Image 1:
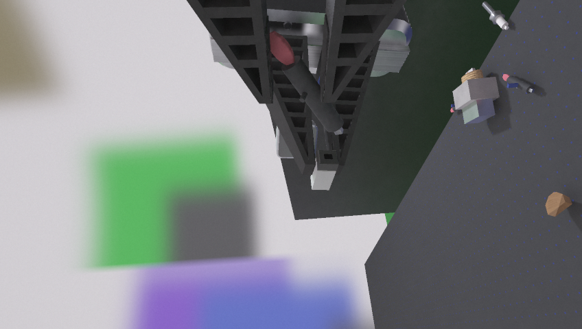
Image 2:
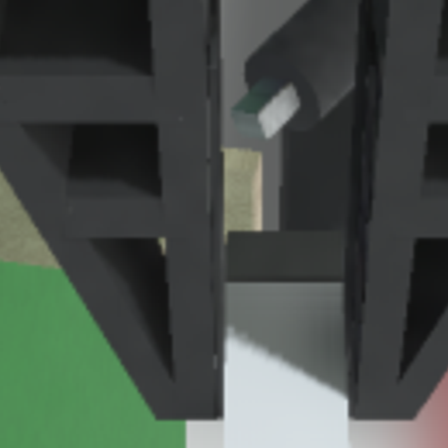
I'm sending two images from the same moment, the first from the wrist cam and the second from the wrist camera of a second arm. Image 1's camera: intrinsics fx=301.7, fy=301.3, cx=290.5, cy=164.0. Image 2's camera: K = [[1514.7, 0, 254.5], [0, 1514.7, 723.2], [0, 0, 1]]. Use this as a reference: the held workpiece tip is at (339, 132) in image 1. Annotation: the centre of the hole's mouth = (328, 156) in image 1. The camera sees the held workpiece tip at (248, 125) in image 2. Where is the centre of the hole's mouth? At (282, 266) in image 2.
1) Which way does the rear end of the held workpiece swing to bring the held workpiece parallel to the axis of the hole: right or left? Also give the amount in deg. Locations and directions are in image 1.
Right, 39°
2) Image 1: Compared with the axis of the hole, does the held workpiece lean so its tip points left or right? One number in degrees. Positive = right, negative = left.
39
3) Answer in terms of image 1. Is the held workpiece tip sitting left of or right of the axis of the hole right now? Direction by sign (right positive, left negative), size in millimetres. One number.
1.4
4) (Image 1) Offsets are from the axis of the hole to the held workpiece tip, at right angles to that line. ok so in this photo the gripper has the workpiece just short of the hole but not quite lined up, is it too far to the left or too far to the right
too far to the right
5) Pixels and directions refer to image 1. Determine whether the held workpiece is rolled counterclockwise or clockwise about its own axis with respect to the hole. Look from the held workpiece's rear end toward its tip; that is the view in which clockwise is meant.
Clockwise
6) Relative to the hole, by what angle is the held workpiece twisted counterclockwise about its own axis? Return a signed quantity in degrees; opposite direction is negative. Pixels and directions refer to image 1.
-23
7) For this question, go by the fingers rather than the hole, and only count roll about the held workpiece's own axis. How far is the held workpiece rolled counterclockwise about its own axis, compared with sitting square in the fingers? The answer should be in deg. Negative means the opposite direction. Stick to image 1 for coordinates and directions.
-23
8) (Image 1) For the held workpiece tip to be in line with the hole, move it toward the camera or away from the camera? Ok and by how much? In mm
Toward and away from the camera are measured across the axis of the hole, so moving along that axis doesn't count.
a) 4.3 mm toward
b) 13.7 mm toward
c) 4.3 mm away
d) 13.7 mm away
a
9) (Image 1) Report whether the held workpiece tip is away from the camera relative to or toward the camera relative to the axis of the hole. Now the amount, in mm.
Away, 4.3 mm
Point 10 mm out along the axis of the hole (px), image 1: (332, 142)
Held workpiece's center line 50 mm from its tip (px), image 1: (274, 39)
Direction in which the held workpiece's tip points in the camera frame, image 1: [0.55, 0.58, 0.61]
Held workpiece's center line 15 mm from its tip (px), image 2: (354, 19)
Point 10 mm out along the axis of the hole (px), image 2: (281, 184)
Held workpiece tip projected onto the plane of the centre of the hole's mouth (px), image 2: (247, 233)
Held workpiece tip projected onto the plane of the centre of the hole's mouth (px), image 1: (333, 151)
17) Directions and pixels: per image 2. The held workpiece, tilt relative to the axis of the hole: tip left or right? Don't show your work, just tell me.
Left
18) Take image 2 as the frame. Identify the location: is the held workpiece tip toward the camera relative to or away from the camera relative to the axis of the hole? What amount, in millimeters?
Toward, 3.5 mm
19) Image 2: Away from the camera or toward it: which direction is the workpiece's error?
Toward the camera.
